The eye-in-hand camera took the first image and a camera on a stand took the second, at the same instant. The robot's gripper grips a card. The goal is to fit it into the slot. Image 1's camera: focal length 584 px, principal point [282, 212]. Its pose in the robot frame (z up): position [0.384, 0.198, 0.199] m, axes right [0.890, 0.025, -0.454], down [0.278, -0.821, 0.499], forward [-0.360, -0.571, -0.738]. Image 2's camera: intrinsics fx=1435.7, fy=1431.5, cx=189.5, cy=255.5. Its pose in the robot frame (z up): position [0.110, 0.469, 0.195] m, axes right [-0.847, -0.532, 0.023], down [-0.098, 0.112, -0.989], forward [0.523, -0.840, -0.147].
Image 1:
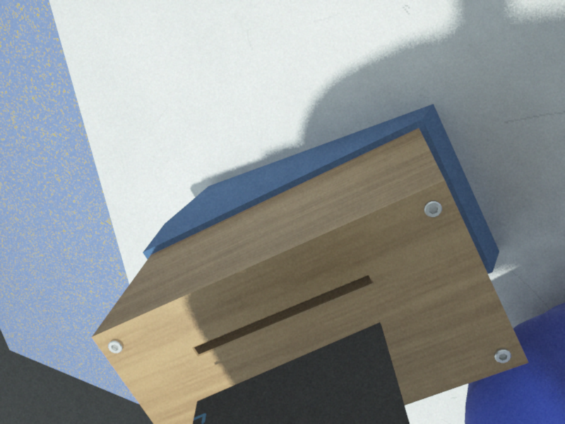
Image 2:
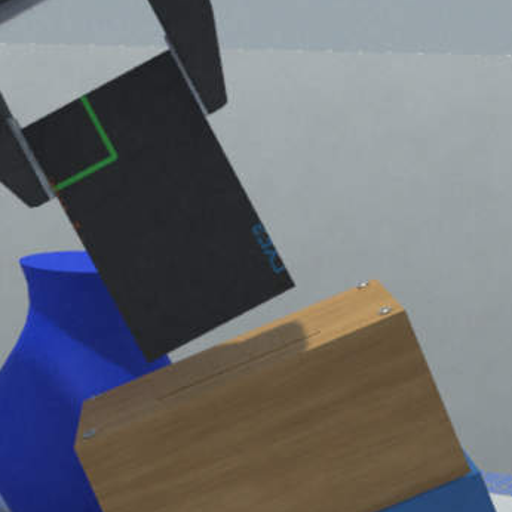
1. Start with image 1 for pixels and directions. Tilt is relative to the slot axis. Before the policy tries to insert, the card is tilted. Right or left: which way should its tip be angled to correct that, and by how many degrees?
Right, 6 degrees

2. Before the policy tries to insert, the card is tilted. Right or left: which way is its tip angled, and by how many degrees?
Left, 6 degrees

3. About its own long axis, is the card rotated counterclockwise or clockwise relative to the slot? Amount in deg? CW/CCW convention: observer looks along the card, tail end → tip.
clockwise, 1 degree

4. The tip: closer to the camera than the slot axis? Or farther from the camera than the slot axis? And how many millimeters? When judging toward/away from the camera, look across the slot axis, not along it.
farther, 5.5 mm

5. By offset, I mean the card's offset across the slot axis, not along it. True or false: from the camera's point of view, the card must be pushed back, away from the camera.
False

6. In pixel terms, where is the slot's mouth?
[279, 317]

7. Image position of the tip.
[286, 363]

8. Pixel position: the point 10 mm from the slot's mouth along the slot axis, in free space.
[275, 337]

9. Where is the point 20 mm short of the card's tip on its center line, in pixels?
[287, 416]

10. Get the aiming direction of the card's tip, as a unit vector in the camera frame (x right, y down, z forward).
[0.00, -0.37, 0.93]

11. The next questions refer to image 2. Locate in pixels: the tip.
[221, 325]

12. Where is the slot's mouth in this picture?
[238, 365]

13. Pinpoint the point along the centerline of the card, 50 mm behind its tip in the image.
[148, 188]

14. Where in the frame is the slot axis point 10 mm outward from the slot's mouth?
[226, 337]

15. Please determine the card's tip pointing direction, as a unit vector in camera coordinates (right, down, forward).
[0.47, 0.88, 0.09]

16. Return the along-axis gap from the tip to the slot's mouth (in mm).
12.8 mm

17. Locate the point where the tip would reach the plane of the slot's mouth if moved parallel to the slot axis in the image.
[237, 360]

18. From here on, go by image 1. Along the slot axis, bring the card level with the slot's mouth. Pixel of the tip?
[290, 336]
